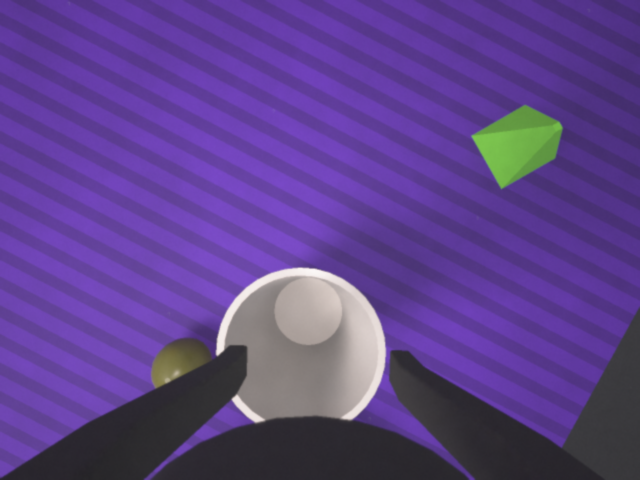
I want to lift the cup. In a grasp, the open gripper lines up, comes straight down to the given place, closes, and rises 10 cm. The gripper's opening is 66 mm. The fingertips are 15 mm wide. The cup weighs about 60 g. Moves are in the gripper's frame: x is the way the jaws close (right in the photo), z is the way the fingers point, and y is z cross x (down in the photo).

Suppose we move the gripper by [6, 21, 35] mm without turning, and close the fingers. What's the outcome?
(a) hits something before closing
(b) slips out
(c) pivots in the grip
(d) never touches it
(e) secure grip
a

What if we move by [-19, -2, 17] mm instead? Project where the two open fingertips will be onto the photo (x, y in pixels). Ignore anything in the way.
[220, 341] and [345, 344]

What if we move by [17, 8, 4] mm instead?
[283, 374] and [421, 379]

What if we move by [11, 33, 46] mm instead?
[282, 380] and [386, 384]

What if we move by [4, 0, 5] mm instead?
[259, 356] and [395, 361]

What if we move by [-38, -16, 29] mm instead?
[195, 307] and [311, 311]

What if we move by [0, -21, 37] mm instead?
[264, 298] and [375, 301]

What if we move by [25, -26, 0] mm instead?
[302, 307] and [445, 312]

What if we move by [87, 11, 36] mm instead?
[408, 356] and [520, 359]
